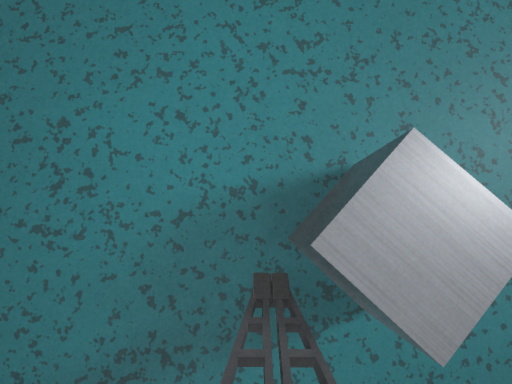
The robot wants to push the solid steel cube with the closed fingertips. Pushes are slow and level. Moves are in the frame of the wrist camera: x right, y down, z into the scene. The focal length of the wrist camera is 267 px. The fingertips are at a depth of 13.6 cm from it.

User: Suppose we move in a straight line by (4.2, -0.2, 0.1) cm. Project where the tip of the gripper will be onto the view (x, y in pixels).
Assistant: (351, 272)

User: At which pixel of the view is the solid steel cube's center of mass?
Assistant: (385, 237)

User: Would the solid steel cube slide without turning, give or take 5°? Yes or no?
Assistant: No

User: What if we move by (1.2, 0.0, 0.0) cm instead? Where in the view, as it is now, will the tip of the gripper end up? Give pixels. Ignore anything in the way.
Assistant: (292, 277)
